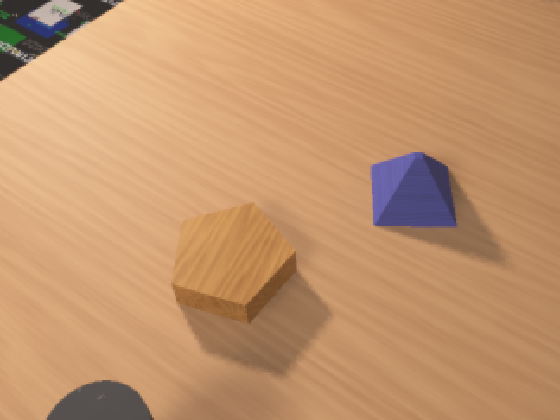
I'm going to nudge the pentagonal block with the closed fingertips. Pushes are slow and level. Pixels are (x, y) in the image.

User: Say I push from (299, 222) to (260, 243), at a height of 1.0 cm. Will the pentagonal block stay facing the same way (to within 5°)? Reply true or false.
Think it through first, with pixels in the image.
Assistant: In the image, it goes mostly left.
The center of mass is at (231, 260).
The push's line passes through the center of mass.
Pushing left, through the center of mass, slides it with almost no turn.
Answer: true
